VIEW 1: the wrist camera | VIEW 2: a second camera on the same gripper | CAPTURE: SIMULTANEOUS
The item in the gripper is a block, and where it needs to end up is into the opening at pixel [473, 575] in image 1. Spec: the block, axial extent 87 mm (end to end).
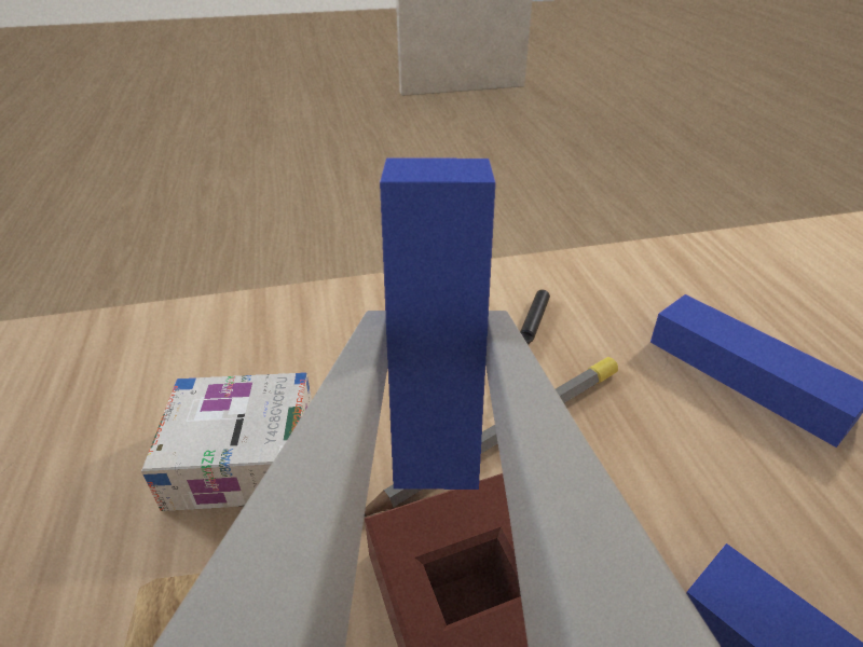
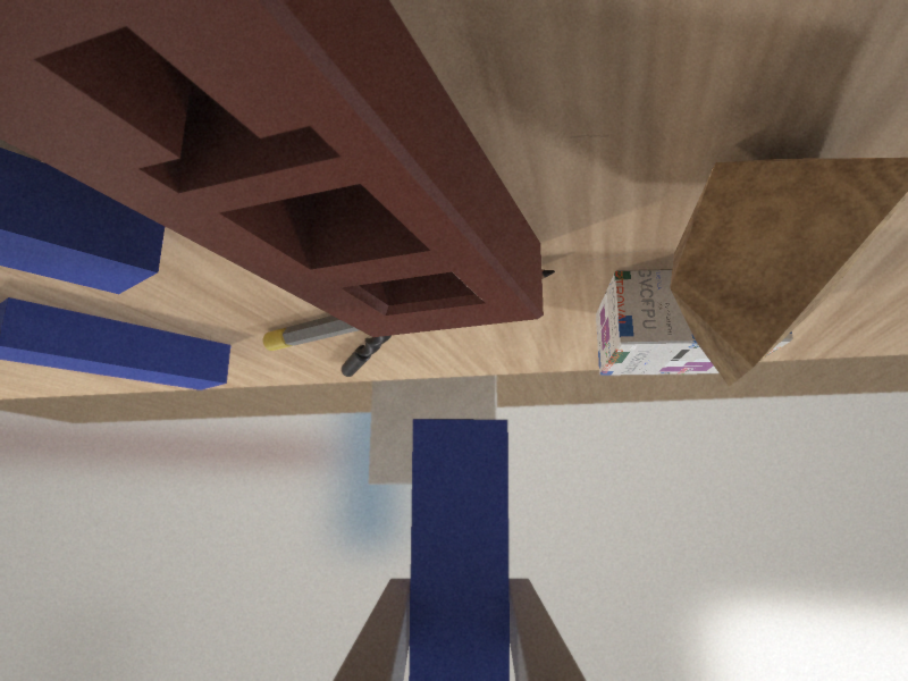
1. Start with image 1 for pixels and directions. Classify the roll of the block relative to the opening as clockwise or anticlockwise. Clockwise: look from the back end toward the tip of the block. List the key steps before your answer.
Across its tip, its midline runs from [395, 466] to [476, 466]
Matched to the opening, that would run from [397, 476] to [473, 456]
So it's rolled about 21° clockwise
So: Clockwise

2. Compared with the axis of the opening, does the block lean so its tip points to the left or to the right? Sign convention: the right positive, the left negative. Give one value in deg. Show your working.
Tip at [436, 466]
50 mm back along its center line: [436, 315]
If it were straight, that would be at [435, 332]
The difference has a component of 0.6 px to the left
At about 4.15 px/mm, that's 0.6 / 4.15 = 0.1 mm
Its back end leans asin(0.1 / 50) = 0° that way
So: 0

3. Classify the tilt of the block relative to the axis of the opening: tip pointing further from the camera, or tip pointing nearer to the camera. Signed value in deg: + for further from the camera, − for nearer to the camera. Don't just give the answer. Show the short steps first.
If it were straight, the block would be seen about 38° from end-on
It's seen about 46° from end-on
Its back end leans 46 - 38 = 8° further from the camera, so its tip points nearer to the camera
So: -8

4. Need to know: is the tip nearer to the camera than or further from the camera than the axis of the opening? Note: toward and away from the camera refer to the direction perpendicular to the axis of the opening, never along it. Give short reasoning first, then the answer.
Image 1: tip at [436, 466], opening at [473, 575]
Image 2: tip at [460, 419], opening at [415, 295]
Let g be the gap along the axis, d the offset away from image 1's camera, and s the offset to the right in image 1
s ≈ -12.0 mm
In image 1 it looks 27.6 mm out along the axis: 0.48 g + 0.88 d + 0.06 s = 27.6
In image 2 it looks 31.8 mm out along the axis: 0.94 g + 0.34 d + 0.01 s = 31.8
Solving: g = 27.8 mm, d = 17.0 mm
So: Further
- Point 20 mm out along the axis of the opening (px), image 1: [476, 537]
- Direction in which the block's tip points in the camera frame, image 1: [0.00, 0.87, 0.50]
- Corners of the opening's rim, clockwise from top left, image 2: [351, 289], [447, 276], [475, 301], [388, 312]
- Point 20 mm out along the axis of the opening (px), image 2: [413, 375]
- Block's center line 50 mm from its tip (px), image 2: [459, 622]
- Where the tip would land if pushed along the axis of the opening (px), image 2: [460, 317]
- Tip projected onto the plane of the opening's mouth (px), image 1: [436, 521]

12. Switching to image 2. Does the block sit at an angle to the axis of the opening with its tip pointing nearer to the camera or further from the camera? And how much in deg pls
Nearer, 8°

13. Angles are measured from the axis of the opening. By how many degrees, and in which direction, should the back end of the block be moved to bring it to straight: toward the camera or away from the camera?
8°, toward the camera

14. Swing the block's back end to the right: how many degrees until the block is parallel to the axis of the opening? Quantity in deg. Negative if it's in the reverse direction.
0
